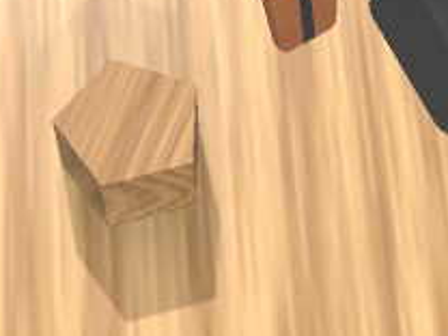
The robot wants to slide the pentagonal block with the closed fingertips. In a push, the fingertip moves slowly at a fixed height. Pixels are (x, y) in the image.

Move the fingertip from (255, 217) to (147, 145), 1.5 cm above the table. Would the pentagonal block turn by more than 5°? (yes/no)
no
